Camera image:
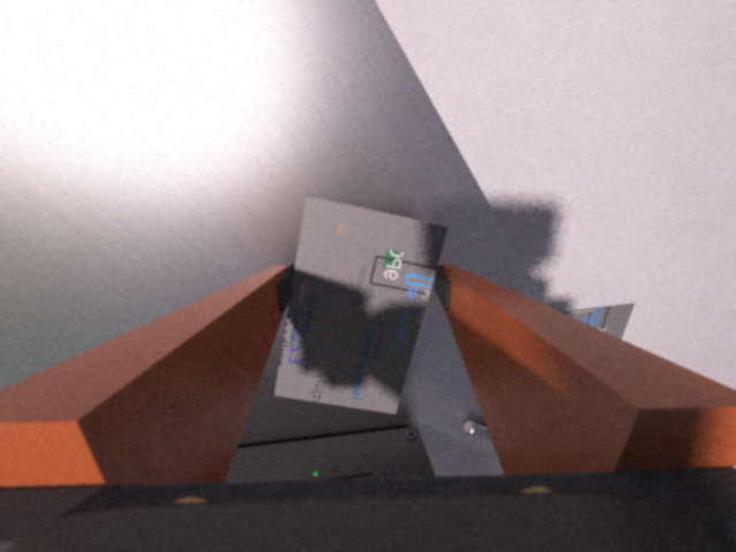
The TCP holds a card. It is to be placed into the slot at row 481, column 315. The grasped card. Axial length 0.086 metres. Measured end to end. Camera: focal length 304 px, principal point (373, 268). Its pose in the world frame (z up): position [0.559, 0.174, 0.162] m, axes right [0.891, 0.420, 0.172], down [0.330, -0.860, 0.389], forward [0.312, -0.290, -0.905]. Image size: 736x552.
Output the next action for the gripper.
Swing the card's rear end 11° to the left and 6° nearer to the camera, pivoting on its tip. Turn it 8° anticlockwise, as seen from its rear end. Shift the card 10 mm to the left and 5 mm nearer to the camera. Then push it straight in.
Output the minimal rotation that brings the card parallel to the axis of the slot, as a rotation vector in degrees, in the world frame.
[6, 2, 11]
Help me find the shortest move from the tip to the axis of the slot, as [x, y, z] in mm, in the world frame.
[-9.3, -3.8, 5.2]
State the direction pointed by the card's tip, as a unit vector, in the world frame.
[0.20, -0.97, 0.11]
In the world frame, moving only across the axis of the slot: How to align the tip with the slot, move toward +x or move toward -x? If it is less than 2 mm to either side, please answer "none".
-x
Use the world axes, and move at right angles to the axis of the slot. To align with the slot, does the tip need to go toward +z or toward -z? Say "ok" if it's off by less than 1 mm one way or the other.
+z
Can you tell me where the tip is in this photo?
(336, 404)
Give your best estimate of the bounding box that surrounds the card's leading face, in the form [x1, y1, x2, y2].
[277, 395, 392, 414]
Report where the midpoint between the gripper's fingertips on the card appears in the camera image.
(364, 277)
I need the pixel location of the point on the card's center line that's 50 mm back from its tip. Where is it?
(359, 300)
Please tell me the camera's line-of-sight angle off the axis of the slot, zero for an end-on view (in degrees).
33°
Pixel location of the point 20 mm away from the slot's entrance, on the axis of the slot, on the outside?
(314, 452)
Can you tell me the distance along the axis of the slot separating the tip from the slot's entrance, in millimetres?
42 mm
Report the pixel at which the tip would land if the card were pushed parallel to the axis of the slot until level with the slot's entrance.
(336, 467)
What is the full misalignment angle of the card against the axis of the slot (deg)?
13°
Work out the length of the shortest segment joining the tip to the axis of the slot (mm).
11 mm
